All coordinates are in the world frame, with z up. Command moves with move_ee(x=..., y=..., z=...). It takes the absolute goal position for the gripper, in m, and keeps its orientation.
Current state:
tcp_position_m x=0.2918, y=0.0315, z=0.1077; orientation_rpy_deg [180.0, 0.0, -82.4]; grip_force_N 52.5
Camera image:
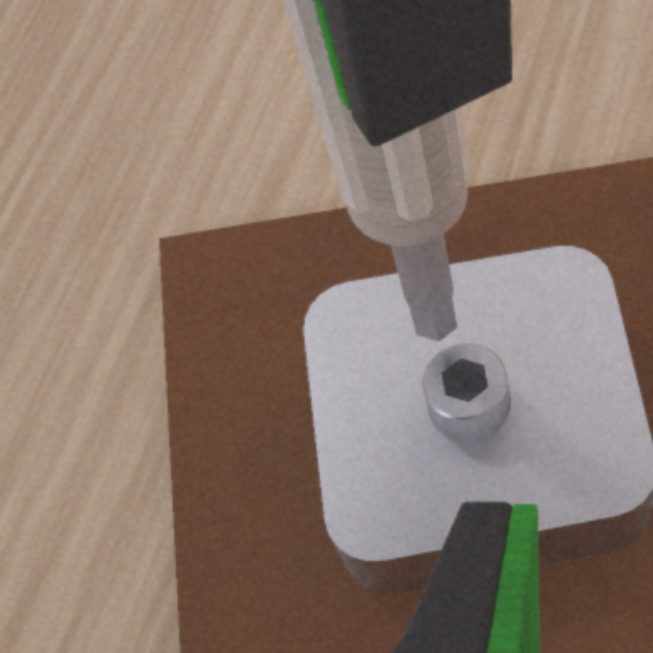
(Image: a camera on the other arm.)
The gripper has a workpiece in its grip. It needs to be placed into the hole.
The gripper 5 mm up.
move_ee(x=0.2918, y=0.0315, z=0.1127)

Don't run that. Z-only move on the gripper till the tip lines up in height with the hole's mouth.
move_ee(x=0.2918, y=0.0315, z=0.1010)
